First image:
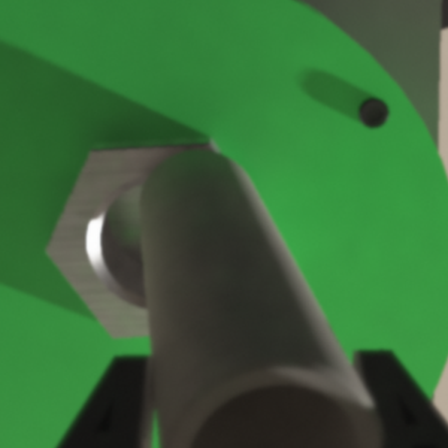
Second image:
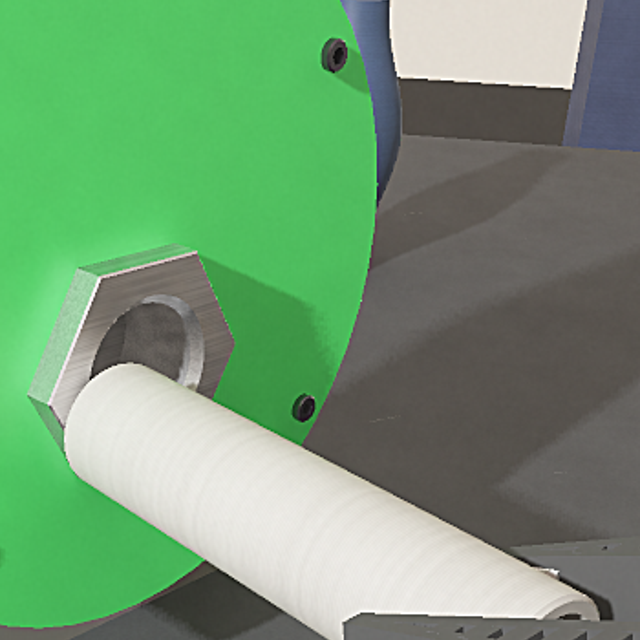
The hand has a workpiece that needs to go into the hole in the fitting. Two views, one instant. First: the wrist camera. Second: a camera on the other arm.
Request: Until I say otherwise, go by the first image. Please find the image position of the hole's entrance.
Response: (159,245)
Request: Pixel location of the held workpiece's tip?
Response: (198,208)
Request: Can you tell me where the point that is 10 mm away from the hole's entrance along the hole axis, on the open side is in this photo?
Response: (156,259)
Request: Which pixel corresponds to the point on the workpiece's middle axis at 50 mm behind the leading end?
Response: (222,289)
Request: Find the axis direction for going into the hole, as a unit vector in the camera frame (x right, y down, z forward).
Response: [-0.02, -0.35, 0.94]
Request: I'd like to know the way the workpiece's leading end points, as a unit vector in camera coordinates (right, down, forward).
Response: [-0.12, -0.35, 0.93]
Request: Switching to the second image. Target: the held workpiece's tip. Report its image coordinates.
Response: (118,425)
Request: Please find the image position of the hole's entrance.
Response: (148,372)
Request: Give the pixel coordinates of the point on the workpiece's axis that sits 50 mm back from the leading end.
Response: (287,524)
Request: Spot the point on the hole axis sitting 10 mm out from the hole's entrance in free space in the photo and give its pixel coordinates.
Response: (183,387)
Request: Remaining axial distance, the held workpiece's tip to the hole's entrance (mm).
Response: 1.5 mm
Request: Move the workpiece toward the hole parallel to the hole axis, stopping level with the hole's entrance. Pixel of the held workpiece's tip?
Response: (113,423)
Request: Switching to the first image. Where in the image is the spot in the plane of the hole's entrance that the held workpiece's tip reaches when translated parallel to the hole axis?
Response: (198,206)
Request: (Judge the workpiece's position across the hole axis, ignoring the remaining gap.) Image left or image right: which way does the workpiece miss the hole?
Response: Image right
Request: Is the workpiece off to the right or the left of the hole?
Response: It's off to the right.
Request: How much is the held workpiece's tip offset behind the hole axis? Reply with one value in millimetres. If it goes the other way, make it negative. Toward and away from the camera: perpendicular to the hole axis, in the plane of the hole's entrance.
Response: -10.2
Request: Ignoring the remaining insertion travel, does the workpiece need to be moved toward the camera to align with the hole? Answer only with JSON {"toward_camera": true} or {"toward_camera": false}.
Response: {"toward_camera": false}
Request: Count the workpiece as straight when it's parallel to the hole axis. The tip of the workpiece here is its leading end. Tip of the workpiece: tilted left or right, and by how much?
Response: Left by 6°
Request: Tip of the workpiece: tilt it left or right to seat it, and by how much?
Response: Right by 6°
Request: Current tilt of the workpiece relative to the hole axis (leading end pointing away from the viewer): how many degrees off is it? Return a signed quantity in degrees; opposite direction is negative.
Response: +1
